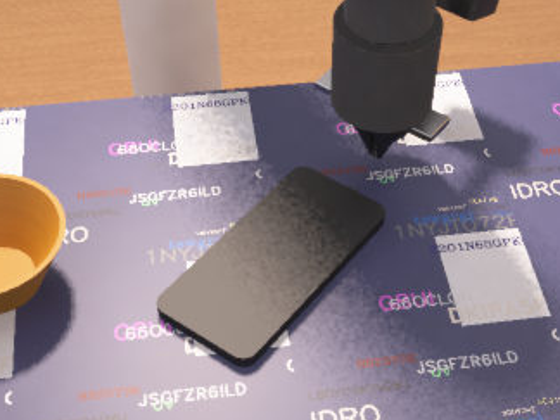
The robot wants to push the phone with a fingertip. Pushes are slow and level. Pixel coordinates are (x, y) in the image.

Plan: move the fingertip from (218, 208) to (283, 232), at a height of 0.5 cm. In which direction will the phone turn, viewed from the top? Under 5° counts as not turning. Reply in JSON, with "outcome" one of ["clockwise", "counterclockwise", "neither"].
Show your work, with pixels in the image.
In the image, it goes mostly right.
The center of mass is at (275, 259).
The push's line passes above the center of mass.
Pushing right, above the center of mass, turns it clockwise.
Answer: {"outcome": "clockwise"}
